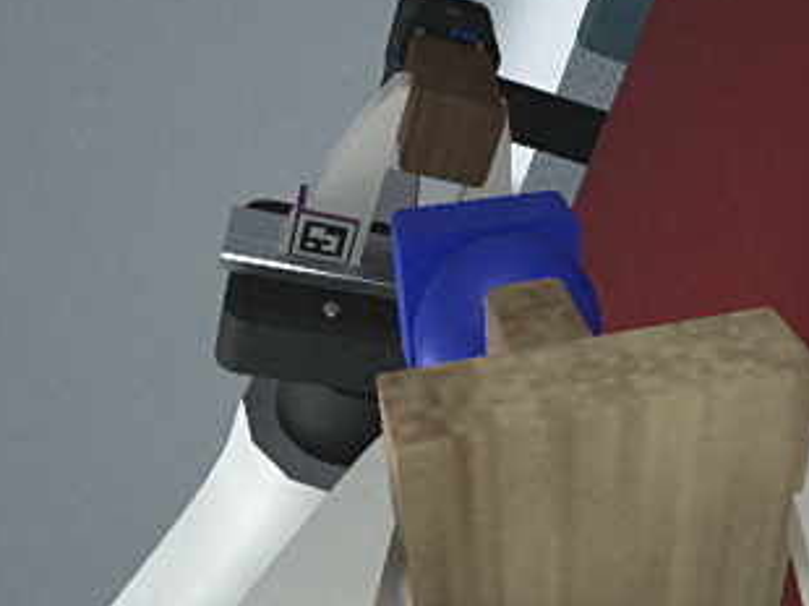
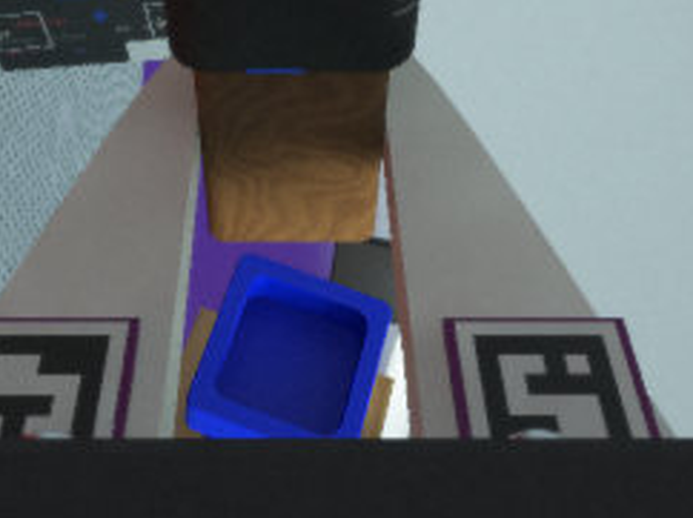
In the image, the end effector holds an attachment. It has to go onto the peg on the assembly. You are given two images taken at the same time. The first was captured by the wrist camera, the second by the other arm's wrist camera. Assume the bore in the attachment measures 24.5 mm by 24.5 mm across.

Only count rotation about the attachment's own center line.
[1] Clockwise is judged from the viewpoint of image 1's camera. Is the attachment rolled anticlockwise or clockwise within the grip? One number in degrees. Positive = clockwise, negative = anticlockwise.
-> +2
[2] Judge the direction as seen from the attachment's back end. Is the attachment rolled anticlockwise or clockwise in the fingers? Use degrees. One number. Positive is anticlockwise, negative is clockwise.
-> -2
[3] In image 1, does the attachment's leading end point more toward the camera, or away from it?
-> away
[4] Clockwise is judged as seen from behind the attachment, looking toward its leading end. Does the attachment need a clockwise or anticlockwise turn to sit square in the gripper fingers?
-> anticlockwise
